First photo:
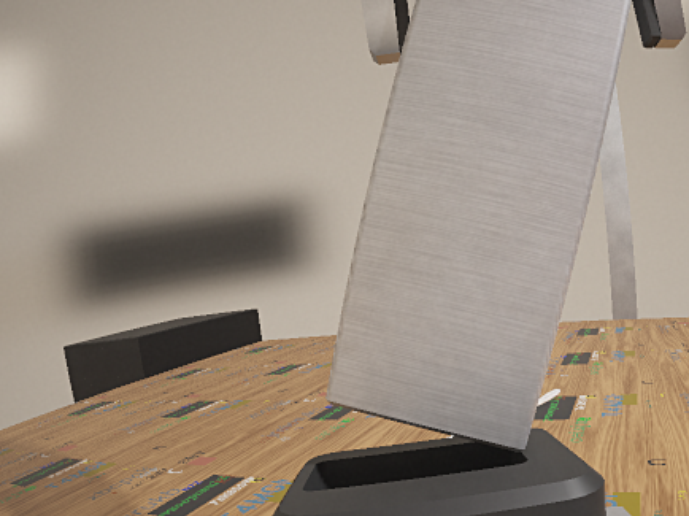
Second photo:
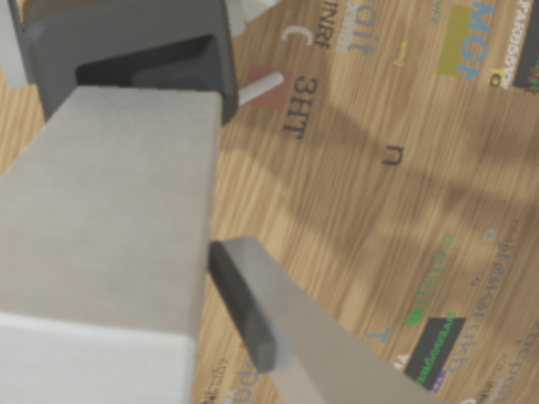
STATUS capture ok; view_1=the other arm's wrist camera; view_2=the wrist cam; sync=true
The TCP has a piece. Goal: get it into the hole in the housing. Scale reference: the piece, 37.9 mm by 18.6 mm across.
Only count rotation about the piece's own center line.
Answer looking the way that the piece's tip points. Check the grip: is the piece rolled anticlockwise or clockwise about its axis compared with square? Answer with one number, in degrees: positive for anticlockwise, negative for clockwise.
-6
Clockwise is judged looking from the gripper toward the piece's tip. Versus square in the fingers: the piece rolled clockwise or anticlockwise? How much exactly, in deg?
Clockwise, 6°
